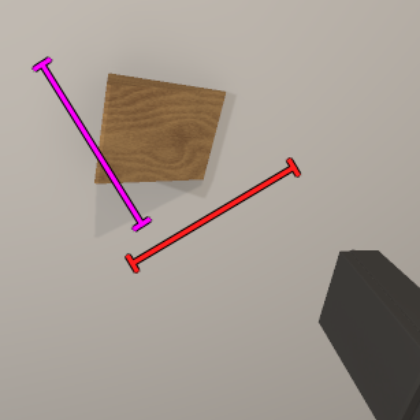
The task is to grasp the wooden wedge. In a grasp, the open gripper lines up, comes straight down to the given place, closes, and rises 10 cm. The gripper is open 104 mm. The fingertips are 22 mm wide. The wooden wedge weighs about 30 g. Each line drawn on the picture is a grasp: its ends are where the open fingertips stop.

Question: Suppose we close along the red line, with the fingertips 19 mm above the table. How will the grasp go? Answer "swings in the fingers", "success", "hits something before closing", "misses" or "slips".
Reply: misses
